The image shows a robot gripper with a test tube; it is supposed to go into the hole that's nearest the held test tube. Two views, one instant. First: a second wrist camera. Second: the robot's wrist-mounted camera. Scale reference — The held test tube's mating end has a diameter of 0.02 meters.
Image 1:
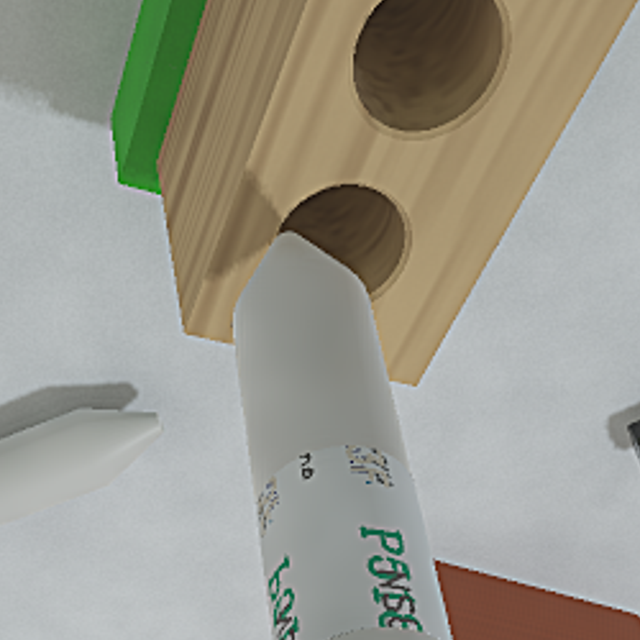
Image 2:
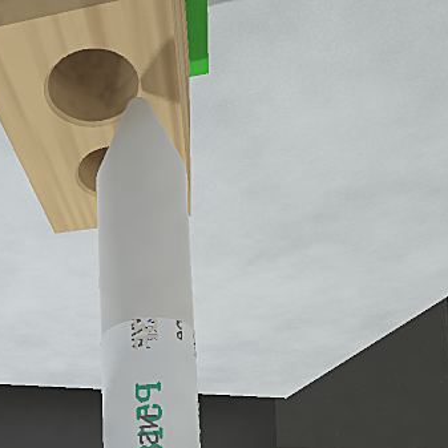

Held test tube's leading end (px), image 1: (287, 247)
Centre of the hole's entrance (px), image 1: (340, 251)
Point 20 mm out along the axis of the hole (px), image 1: (363, 329)
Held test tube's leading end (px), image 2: (138, 105)
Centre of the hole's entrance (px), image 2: (93, 91)
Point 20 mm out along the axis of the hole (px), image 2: (92, 170)
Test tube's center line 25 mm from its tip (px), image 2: (142, 206)
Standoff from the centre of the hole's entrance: 5 mm
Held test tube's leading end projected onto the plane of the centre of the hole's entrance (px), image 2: (138, 86)
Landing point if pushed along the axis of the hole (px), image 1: (283, 229)
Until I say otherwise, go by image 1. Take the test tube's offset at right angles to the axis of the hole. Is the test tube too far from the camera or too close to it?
Too close to the camera, by 7 mm.
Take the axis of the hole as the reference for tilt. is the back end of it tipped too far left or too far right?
left
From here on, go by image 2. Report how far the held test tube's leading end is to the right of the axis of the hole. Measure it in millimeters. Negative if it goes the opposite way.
10
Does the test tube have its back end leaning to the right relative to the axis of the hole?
Yes
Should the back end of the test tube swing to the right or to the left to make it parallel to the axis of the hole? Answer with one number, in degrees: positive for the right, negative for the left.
-2
